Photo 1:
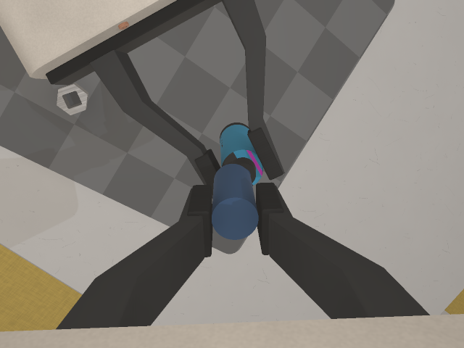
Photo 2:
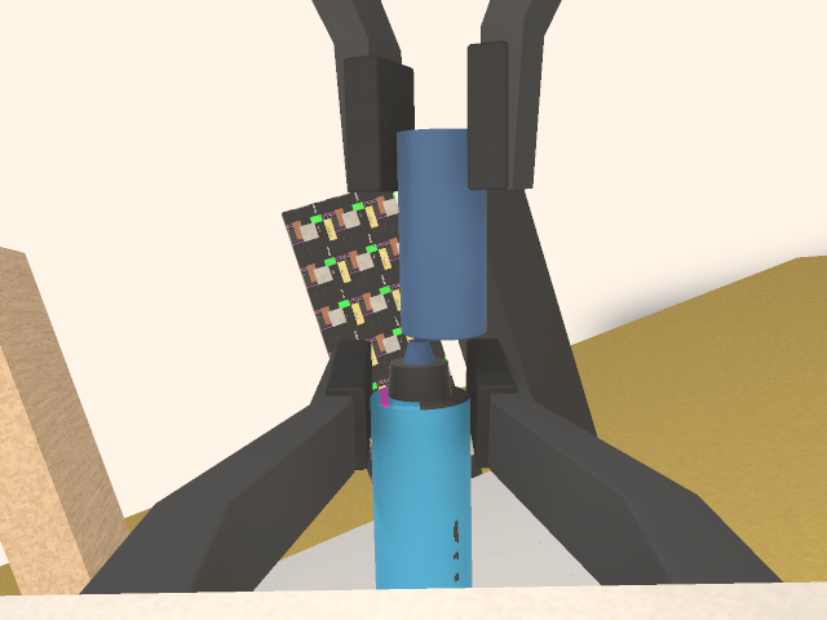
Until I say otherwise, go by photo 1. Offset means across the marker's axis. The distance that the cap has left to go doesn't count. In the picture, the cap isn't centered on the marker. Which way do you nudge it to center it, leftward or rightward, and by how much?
Rightward, 5.9 mm
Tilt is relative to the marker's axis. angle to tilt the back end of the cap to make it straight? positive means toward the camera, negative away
-2°
